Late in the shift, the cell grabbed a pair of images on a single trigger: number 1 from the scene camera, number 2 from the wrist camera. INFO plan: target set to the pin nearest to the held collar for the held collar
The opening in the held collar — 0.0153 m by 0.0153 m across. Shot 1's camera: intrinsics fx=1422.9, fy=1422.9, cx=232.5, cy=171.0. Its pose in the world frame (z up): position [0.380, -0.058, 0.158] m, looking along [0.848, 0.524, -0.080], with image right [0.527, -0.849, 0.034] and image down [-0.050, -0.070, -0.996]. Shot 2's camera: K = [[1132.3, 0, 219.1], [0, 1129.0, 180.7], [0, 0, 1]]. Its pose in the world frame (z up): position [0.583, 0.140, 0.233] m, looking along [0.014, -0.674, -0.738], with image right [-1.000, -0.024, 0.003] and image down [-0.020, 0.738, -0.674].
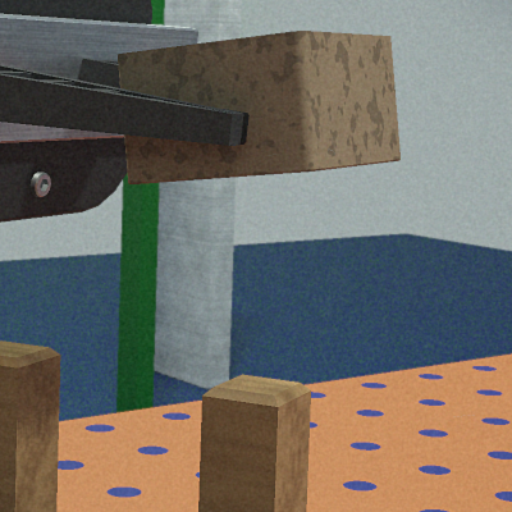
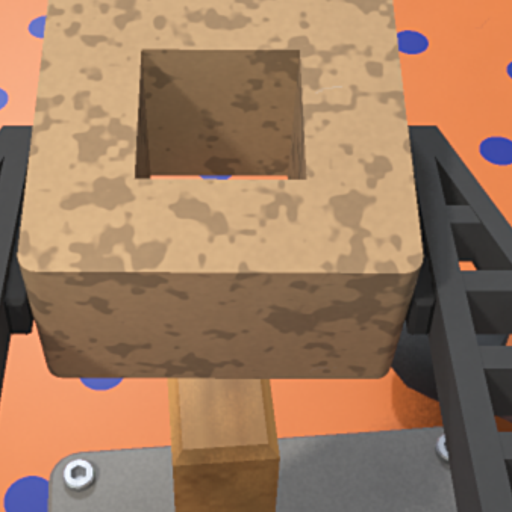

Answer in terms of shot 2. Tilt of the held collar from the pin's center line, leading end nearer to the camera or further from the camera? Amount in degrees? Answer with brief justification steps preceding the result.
Leading end at [219, 233]
20 mm back along its center line: [220, 120]
If it were straight, that would be at [219, 99]
The difference has a component of 19.5 px nearer to the camera
At about 7.36 px/mm, that's 19.5 / 7.36 = 2.6 mm
Its rear end leans asin(2.6 / 20) = 7° that way, so its leading end points further from the camera
Answer: 7 degrees further
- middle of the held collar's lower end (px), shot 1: [267, 172]
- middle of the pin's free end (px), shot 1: [257, 384]
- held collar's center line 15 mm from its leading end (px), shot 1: [260, 82]
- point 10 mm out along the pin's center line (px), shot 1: [259, 326]
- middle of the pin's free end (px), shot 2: [222, 409]
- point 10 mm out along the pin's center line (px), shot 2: [222, 367]
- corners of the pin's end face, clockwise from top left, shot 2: [177, 376], [259, 371], [268, 443], [182, 449]
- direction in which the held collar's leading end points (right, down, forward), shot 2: [-0.01, 0.57, 0.82]
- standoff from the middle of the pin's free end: 35.9 mm
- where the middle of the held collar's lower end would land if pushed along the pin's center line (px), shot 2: [218, 407]
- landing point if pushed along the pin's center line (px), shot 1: [260, 384]
